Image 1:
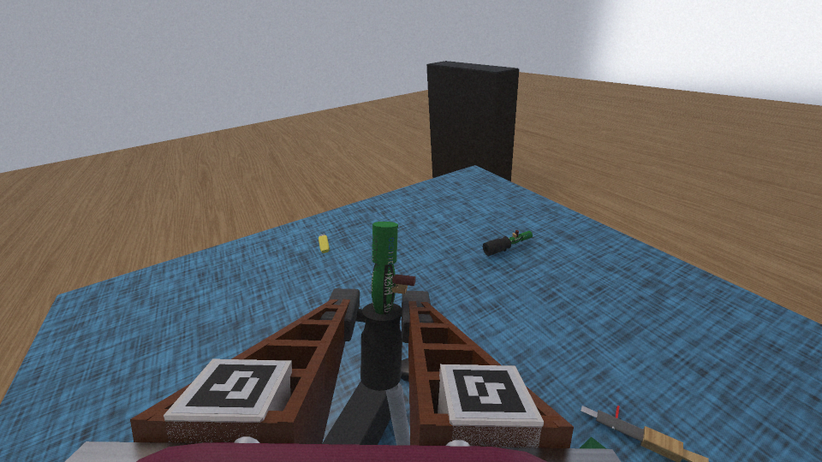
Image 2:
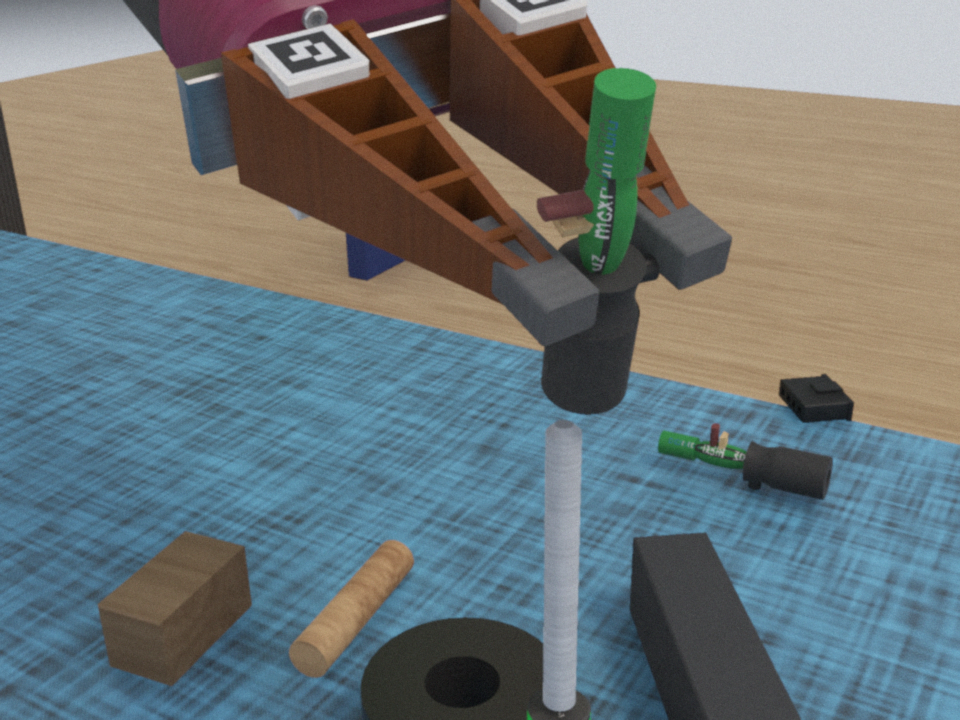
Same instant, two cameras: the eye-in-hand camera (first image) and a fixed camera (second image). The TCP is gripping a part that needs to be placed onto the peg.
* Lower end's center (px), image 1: (380, 377)
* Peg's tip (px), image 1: (393, 387)
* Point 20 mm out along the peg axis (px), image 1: (388, 355)
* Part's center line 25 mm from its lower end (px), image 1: (382, 321)
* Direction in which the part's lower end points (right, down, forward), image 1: [-0.05, 0.97, 0.23]
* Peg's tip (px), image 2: (563, 424)
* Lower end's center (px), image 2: (583, 384)
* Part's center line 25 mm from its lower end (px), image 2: (597, 283)
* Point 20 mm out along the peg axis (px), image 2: (565, 327)
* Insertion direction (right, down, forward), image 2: [0.02, 0.91, 0.42]
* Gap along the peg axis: 7.1 mm
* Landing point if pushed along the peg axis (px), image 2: (582, 417)
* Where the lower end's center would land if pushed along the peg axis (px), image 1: (382, 388)

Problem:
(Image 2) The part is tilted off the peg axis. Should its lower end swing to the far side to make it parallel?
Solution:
No

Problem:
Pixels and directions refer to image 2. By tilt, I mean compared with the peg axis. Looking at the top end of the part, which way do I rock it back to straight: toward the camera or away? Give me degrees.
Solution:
Away from the camera, 19°

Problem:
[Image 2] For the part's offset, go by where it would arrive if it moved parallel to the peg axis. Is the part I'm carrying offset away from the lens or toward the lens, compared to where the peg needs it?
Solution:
It's offset away from the lens.

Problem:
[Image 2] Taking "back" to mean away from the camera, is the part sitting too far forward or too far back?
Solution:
too far back

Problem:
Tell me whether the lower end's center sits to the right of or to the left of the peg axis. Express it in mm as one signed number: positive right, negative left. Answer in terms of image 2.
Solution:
3.6

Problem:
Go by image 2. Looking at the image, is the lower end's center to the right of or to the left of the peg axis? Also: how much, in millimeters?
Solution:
3.6 mm right

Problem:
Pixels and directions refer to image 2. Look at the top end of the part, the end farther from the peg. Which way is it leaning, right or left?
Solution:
Right

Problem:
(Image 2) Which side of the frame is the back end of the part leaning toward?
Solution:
Right

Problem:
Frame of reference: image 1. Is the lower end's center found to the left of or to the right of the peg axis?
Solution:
Left

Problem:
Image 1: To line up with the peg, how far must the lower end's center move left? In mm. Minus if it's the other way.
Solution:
-4.4
